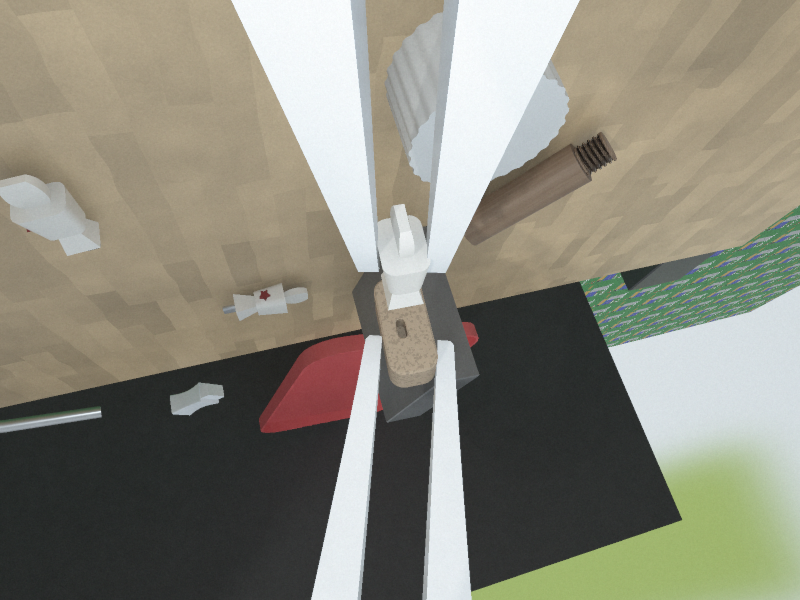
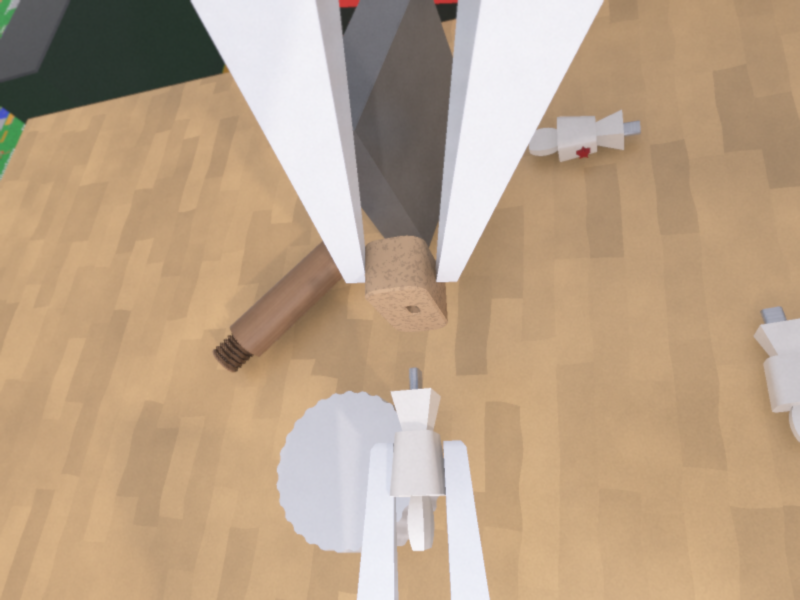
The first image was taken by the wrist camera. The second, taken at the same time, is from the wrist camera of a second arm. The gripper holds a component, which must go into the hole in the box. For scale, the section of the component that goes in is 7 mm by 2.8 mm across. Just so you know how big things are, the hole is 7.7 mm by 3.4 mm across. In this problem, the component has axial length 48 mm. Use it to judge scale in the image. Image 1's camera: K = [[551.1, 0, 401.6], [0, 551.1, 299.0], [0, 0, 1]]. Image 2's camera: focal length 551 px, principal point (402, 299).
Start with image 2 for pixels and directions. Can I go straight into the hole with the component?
No. Move the component 3 mm to the near side. Then slide it straight in.
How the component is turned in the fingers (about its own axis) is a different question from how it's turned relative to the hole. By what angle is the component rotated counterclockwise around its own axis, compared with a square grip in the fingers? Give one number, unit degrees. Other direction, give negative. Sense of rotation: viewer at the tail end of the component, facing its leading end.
12
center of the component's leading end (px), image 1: (401, 298)
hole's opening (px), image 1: (401, 328)
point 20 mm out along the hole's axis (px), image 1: (401, 304)
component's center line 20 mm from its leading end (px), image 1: (402, 270)
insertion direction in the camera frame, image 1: [0.00, 0.44, 0.90]
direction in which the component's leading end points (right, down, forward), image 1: [0.00, 0.44, 0.90]
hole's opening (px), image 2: (413, 310)
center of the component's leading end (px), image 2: (415, 370)
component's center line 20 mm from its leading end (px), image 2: (418, 439)
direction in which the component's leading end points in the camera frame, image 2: [-0.03, -0.93, 0.35]
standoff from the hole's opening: 18 mm
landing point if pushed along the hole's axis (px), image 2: (413, 314)
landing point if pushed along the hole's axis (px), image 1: (401, 319)
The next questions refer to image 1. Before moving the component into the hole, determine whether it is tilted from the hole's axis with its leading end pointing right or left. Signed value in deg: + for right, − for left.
0
